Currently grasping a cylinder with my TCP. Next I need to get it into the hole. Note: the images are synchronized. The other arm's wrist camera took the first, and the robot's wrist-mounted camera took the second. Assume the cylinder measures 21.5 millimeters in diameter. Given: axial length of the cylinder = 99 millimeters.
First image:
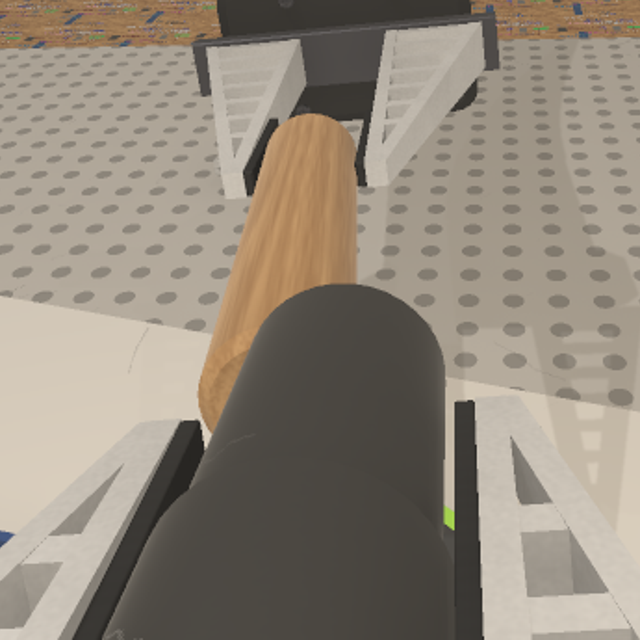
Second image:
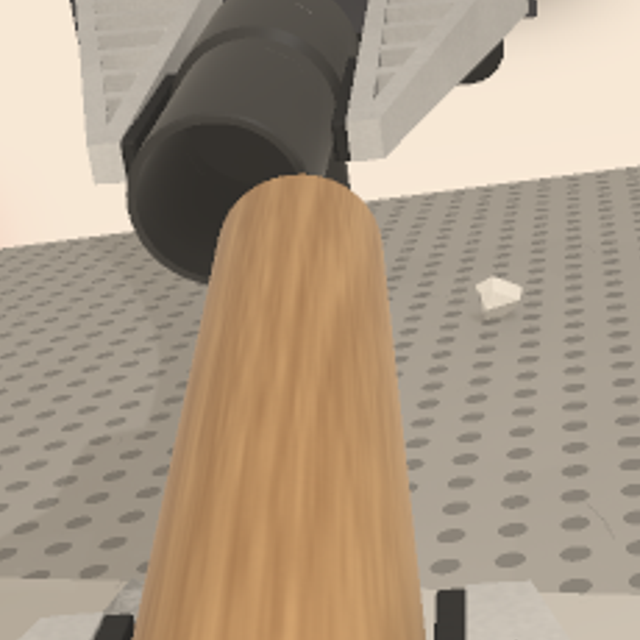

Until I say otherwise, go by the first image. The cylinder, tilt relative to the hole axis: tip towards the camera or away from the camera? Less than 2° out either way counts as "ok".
ok

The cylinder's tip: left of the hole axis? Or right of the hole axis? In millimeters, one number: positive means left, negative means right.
+7.7

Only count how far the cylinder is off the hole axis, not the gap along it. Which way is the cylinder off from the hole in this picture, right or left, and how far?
Left, 7.7 mm

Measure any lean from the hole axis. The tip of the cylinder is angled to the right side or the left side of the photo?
It is angled to the right side.

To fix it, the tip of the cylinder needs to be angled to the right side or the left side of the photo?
It needs to be angled to the left side.

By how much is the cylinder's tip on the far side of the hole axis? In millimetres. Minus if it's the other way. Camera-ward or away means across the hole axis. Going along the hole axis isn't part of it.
+9.3

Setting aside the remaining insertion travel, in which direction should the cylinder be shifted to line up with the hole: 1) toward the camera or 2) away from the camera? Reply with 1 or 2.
1
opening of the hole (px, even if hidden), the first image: (346, 374)
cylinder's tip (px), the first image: (277, 403)
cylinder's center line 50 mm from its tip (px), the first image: (299, 243)
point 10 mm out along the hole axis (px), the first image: (354, 335)
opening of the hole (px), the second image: (220, 202)
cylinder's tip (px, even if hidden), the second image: (300, 247)
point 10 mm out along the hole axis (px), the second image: (207, 233)
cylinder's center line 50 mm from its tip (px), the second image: (291, 431)
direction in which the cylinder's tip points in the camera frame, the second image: [-0.08, -0.28, 0.96]
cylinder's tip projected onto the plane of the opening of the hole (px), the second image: (304, 235)
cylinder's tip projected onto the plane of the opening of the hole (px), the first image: (271, 420)

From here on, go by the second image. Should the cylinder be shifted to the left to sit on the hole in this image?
Yes

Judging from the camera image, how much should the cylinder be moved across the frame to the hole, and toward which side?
12.0 mm toward the left
